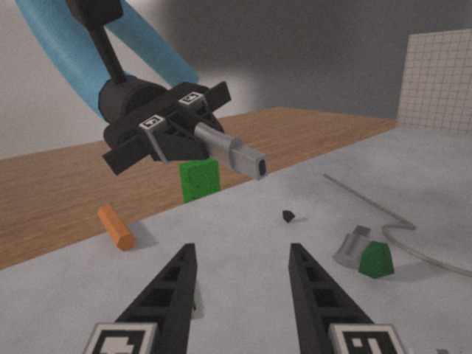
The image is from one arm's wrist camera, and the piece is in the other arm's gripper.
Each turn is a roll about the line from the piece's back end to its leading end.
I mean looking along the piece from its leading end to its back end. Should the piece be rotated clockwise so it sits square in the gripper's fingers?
No

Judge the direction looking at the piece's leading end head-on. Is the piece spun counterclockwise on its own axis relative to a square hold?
No

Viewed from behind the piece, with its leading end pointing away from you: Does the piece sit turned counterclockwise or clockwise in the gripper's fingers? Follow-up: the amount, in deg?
10° counterclockwise

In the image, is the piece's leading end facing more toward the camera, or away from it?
Toward
